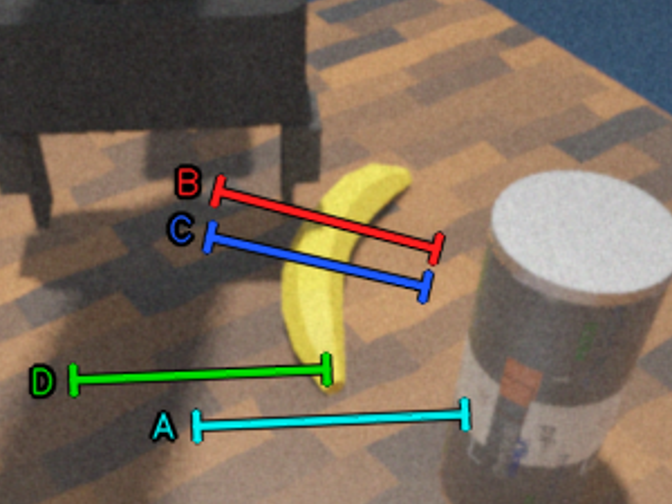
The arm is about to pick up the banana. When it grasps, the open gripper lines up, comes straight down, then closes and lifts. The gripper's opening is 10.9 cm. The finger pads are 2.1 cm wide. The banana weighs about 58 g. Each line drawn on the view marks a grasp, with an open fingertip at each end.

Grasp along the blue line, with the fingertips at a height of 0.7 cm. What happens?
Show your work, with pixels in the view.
Open fingertips: (209, 237) and (425, 286)
Way in: clear.
The fingers overlap it by 1.7 cm from their tips.
Width at the pads: 2.9 cm
Once gripped, the pads press on it head-on.
Weight: about 58 g
Center of mass: (333, 250), 0.7 cm horizontally from the middle of where it's gripped
The pads can hold that.
Answer: It's held firmly, and lifts cleanly.
